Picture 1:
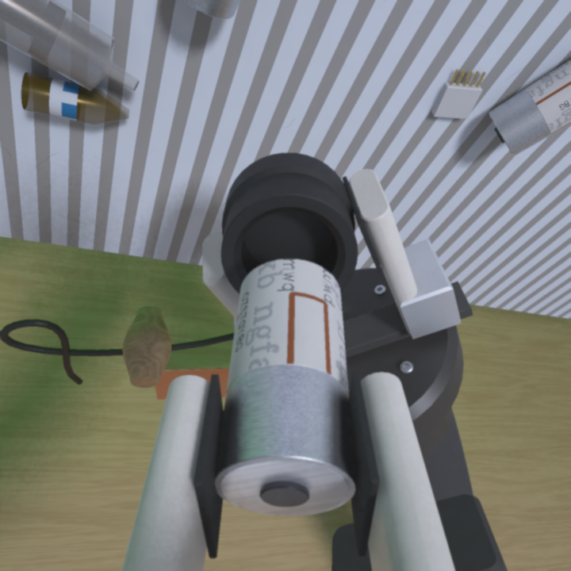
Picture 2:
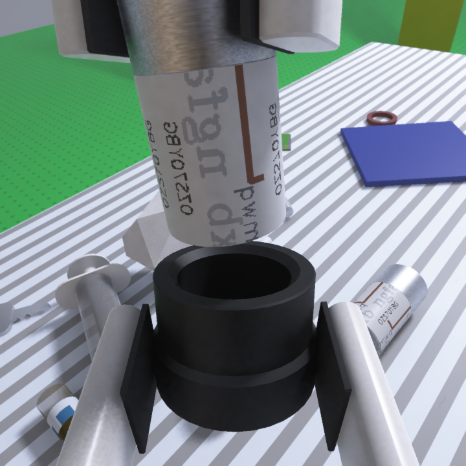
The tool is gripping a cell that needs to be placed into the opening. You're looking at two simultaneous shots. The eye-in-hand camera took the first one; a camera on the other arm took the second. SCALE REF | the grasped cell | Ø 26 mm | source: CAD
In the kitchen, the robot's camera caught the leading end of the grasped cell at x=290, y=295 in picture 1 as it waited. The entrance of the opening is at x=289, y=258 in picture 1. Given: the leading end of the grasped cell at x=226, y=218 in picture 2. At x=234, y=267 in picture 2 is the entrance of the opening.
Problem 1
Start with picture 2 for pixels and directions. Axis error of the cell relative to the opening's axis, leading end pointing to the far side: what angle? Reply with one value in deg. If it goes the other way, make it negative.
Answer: +8

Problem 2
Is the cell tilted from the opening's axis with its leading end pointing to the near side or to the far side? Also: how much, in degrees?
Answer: far side, 8°

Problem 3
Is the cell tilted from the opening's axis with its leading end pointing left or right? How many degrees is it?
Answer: right, 6°

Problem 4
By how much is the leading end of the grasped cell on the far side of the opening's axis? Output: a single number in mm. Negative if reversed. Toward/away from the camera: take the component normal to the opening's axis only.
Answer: -3.1

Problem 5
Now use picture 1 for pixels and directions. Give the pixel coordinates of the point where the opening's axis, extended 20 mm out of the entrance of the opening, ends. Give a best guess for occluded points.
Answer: x=290, y=300

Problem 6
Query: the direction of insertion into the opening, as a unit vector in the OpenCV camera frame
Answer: [-0.01, -0.56, 0.83]

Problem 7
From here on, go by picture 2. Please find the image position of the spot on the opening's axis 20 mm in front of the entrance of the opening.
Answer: x=233, y=184

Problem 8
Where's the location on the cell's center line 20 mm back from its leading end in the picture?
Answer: x=213, y=126

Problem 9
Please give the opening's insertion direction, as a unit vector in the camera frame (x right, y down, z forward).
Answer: [0.01, 0.94, 0.33]

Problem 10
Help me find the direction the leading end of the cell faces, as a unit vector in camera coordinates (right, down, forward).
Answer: [0.12, 0.88, 0.46]

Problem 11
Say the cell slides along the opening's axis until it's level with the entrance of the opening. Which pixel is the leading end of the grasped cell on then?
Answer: x=228, y=272

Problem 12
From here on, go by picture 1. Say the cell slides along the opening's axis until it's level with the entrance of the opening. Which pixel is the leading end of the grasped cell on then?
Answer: x=289, y=269
